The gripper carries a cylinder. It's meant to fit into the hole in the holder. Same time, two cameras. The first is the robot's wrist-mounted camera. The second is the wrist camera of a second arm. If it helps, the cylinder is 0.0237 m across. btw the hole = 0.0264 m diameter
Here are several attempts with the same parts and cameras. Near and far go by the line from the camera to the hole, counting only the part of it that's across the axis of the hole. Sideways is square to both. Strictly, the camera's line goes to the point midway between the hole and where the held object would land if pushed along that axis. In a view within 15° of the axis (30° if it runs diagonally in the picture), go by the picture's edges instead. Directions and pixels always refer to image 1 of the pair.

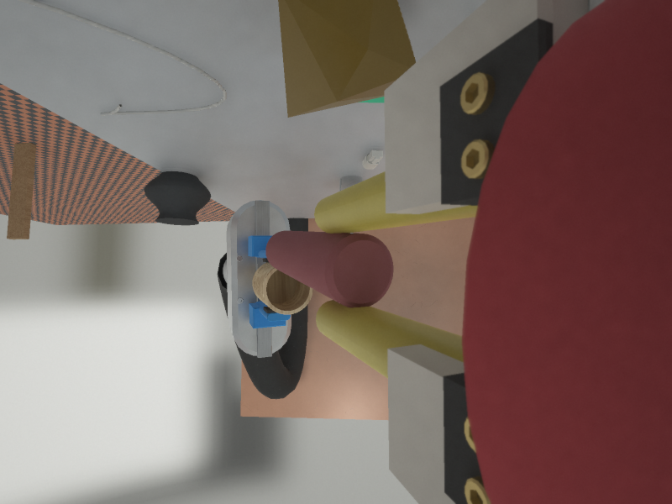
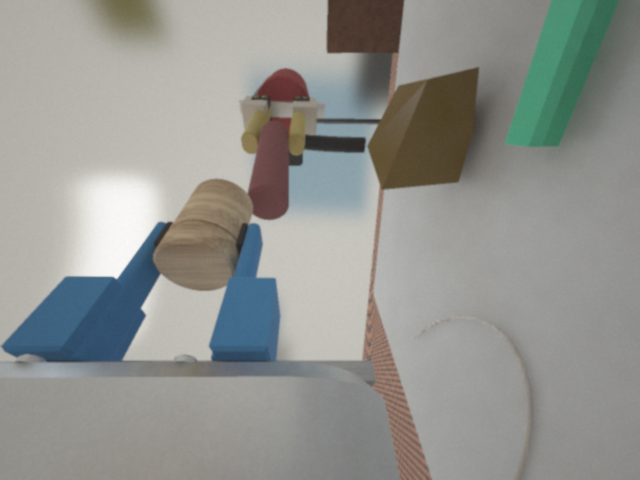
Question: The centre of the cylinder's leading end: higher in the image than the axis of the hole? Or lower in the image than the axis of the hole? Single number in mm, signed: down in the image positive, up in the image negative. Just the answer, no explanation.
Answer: -22.7
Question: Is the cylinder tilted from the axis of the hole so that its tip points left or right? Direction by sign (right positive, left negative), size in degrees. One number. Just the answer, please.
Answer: 0
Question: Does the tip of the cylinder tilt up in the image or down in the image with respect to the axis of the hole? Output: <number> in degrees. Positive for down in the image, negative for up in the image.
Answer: -4
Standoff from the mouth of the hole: 2.4 mm

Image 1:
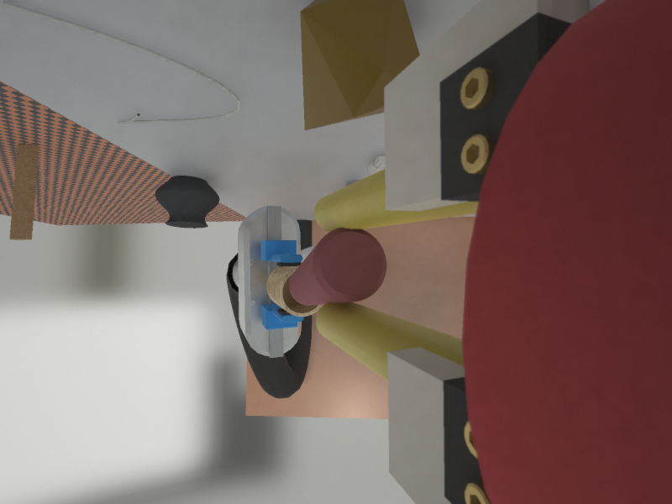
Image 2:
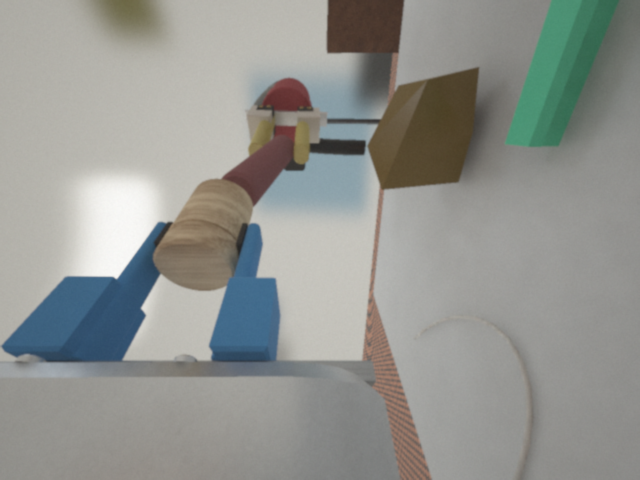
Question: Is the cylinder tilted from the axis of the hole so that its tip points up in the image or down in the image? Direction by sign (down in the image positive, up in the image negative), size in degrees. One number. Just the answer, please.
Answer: 5
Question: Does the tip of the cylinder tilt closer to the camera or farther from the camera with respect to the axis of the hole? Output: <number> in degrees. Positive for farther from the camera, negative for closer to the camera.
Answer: 12
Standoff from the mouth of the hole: 11.2 mm

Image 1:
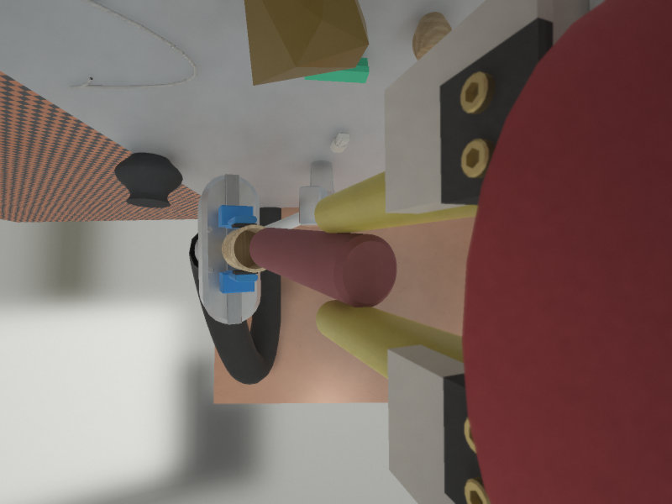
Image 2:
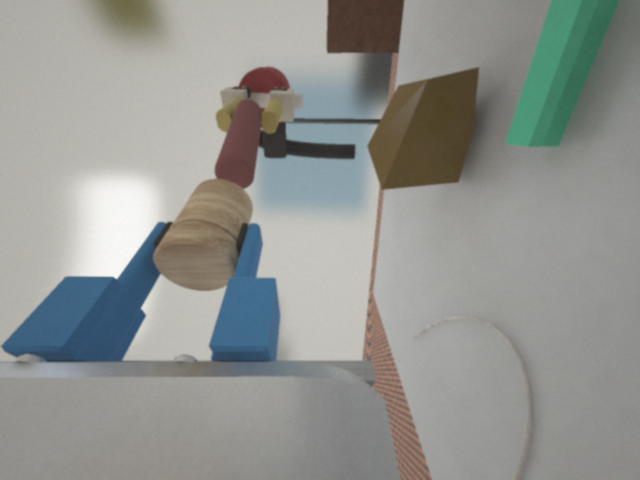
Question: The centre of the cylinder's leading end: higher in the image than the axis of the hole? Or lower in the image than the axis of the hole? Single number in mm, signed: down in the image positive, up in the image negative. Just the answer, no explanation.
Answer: 0.0
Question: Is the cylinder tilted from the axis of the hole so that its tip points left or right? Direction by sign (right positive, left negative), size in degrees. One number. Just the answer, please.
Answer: -3
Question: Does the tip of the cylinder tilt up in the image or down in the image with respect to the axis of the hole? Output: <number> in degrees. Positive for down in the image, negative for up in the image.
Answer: -5
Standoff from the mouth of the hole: 26.8 mm
